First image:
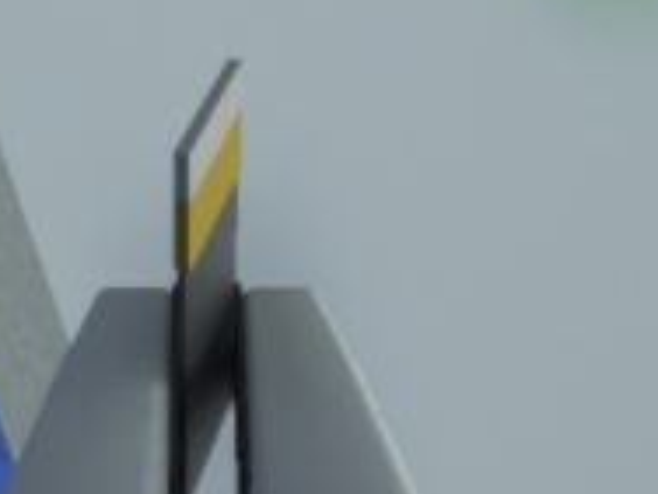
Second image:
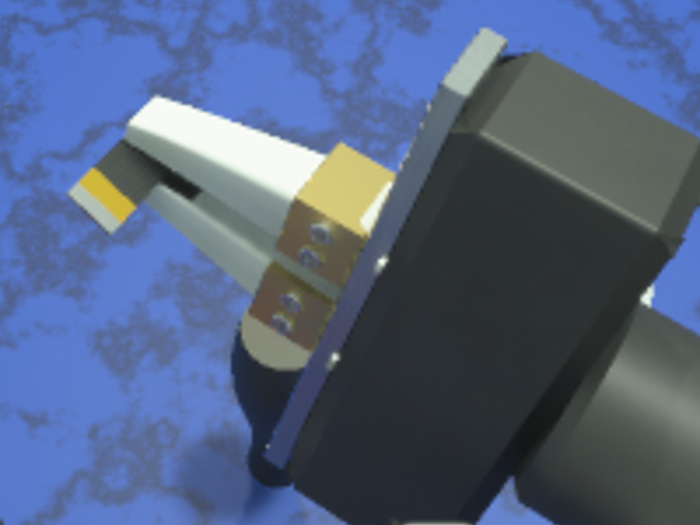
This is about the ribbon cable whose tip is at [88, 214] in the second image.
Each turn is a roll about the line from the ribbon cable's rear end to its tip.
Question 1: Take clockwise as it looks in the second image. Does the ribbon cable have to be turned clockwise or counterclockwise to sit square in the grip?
Counterclockwise

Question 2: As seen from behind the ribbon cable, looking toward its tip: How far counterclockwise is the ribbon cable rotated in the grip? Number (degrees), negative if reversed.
18

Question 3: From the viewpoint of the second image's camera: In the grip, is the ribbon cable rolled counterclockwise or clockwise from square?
Clockwise

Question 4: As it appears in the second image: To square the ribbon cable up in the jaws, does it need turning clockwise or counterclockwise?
Counterclockwise
